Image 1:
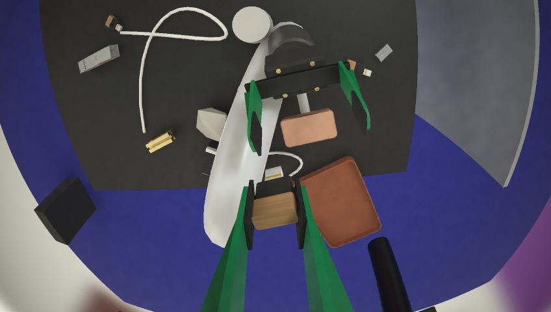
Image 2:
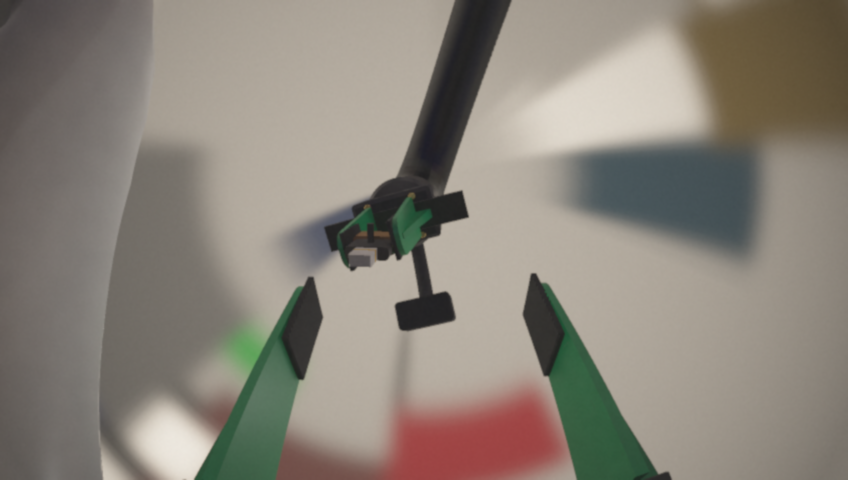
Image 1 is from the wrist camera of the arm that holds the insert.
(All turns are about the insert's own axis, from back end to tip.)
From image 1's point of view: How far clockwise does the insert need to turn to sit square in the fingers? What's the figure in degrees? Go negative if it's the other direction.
15
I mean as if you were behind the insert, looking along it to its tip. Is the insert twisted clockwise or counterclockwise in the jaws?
Counterclockwise
